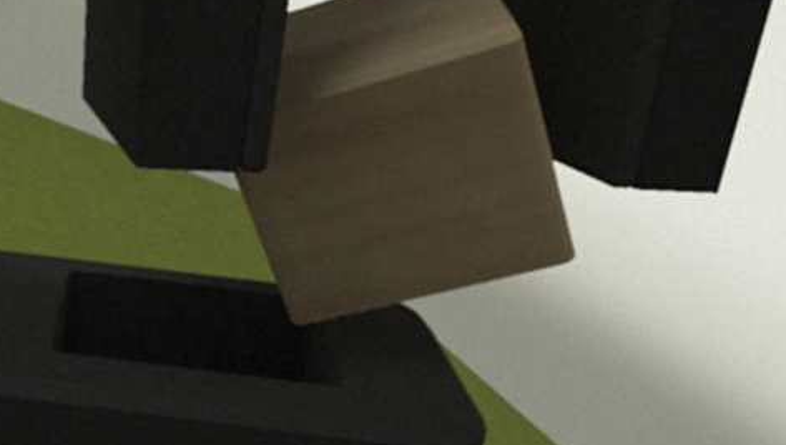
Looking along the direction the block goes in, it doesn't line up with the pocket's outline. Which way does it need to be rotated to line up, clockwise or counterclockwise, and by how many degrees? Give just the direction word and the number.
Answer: counterclockwise 5
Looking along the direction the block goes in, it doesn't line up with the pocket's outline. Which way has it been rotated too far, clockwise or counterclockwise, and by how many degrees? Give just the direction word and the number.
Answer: clockwise 5
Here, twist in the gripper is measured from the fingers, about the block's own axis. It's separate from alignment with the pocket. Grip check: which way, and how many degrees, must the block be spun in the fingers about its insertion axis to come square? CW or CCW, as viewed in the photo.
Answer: CCW 17°
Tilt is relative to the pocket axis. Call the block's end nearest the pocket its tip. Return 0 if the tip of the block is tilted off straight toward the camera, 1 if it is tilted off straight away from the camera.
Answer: 1
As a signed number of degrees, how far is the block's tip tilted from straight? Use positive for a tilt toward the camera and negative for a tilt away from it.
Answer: -20°
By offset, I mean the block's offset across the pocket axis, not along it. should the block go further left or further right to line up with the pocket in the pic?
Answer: further left
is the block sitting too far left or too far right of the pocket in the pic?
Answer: too far right
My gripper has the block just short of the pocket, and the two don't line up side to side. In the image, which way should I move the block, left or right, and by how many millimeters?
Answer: Left, 17.6 mm
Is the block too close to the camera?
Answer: No.
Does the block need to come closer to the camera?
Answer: Yes.
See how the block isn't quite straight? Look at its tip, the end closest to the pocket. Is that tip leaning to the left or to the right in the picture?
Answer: Right
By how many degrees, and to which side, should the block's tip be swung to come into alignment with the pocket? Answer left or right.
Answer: 23 degrees, left
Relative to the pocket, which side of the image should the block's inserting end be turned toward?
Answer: Left
